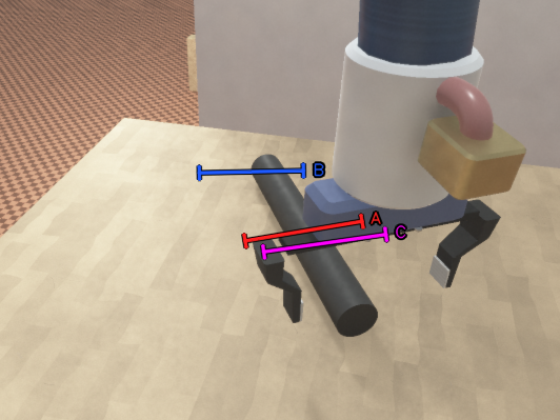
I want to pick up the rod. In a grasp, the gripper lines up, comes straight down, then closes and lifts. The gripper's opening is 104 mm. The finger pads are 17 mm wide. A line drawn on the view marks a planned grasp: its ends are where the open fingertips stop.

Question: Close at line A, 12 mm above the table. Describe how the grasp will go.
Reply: It's held firmly, and lifts cleanly.
